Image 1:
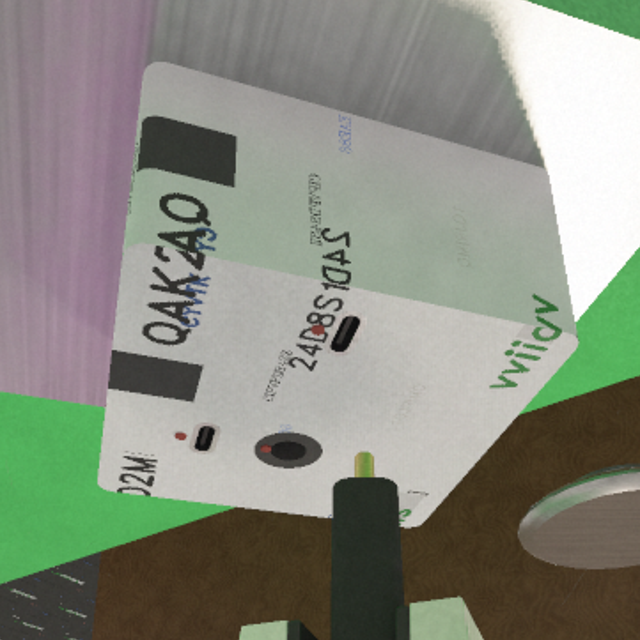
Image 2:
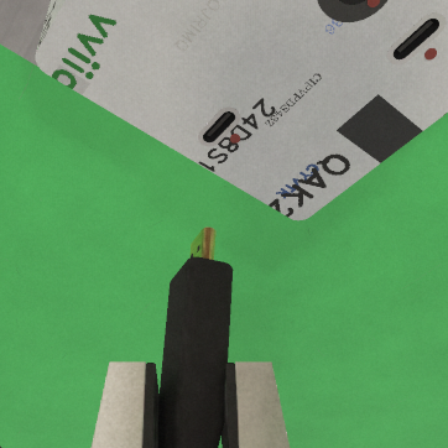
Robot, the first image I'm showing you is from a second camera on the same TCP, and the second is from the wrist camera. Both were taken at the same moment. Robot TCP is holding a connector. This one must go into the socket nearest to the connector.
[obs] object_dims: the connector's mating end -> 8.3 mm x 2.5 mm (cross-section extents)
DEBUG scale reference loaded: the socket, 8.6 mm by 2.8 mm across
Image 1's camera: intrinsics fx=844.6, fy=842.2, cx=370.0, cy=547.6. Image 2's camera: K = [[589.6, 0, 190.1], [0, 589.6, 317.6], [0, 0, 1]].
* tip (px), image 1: (364, 473)
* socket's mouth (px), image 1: (345, 334)
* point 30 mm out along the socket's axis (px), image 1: (350, 512)
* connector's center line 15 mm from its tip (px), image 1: (365, 560)
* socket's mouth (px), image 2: (218, 127)
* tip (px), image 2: (203, 236)
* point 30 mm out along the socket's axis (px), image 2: (221, 243)
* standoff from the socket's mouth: 26 mm
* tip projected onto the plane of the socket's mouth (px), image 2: (203, 139)
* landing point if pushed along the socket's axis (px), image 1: (357, 317)
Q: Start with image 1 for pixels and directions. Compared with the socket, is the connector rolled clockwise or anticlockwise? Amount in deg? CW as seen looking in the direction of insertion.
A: 18 degrees anticlockwise
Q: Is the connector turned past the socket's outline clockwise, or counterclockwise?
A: counterclockwise
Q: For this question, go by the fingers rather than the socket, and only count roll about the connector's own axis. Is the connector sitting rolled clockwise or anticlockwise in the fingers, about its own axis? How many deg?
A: 18 degrees clockwise
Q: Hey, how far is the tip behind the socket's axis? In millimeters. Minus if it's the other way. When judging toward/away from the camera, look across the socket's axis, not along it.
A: -4
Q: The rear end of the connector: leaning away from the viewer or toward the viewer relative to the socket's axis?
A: toward
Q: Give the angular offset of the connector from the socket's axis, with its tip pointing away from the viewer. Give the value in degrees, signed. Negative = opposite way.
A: 15
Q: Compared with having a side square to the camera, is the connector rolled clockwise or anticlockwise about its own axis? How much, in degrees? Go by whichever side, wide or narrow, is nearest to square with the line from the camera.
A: 1 degree clockwise
